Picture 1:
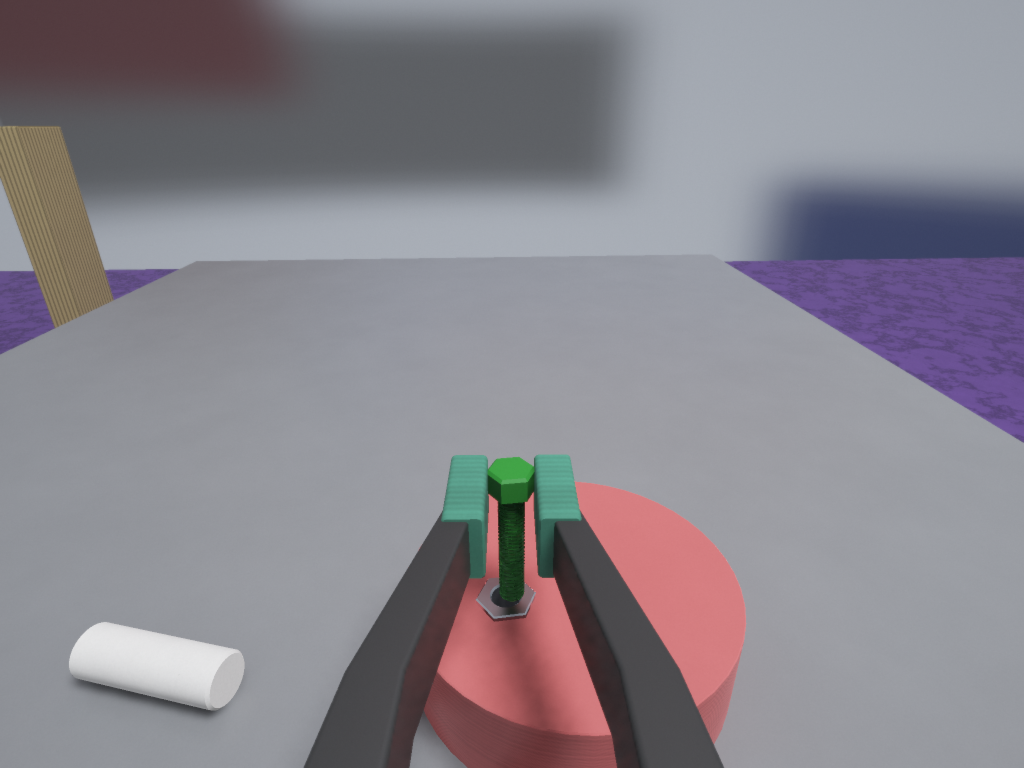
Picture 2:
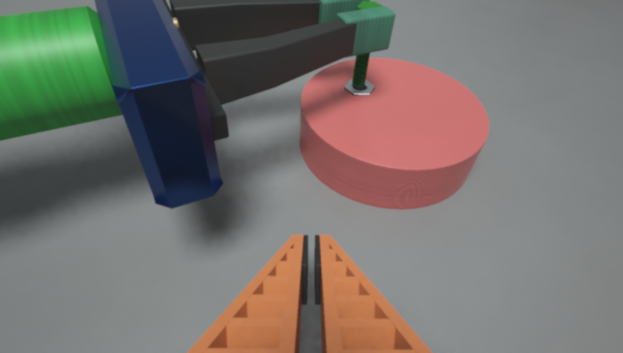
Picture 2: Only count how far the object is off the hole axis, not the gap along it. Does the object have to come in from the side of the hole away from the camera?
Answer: No
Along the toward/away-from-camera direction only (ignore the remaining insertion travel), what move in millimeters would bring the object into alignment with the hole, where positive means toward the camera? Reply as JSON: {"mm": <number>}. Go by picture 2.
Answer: {"mm": -3}
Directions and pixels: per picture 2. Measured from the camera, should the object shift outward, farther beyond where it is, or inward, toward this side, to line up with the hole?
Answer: Outward
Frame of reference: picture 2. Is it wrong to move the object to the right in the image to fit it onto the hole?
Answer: No
